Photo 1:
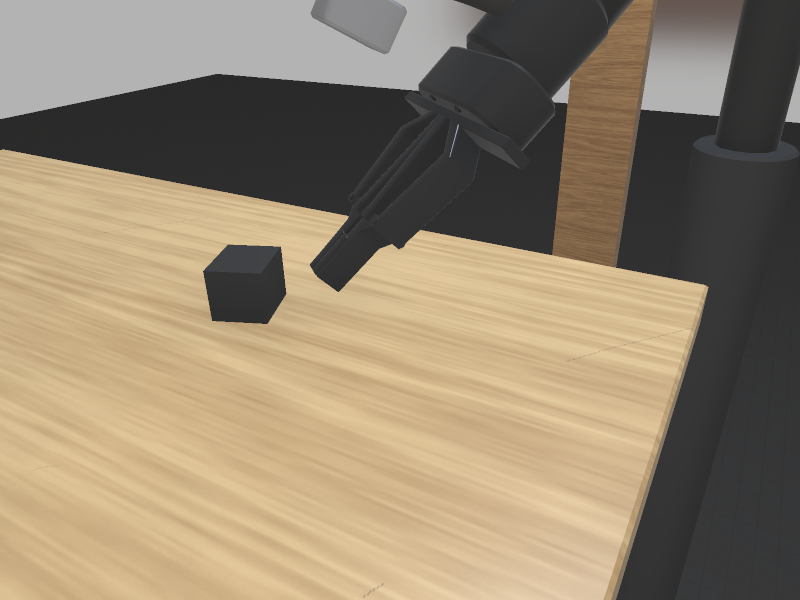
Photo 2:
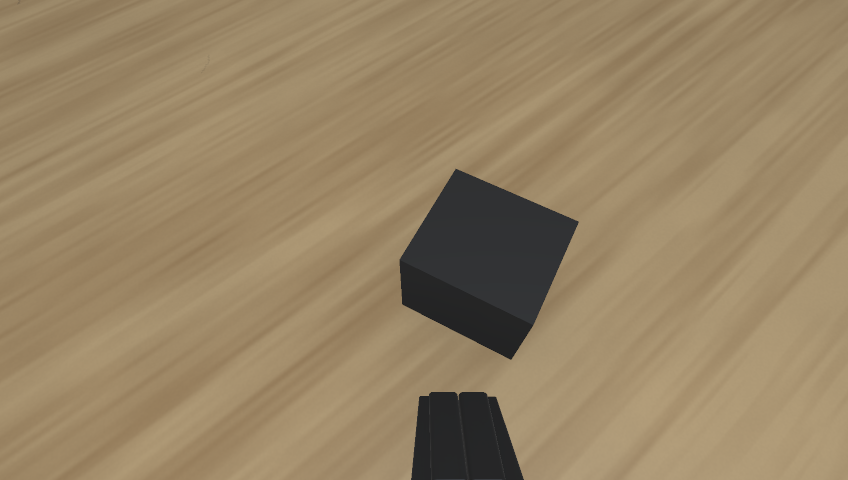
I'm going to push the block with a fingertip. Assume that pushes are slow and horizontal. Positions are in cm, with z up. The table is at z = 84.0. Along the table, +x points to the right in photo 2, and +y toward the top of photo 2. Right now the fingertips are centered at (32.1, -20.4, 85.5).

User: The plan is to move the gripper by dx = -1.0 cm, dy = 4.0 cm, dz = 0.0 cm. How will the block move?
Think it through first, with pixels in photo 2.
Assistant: The push goes from (456, 425) to (417, 279).
In photo 2, it goes mostly up.
The center of mass is at (484, 266).
The push's line passes left of the center of mass.
Pushing up, left of the center of mass, turns it clockwise.
Answer: It slides, and turns clockwise by about 30° (seen from above).
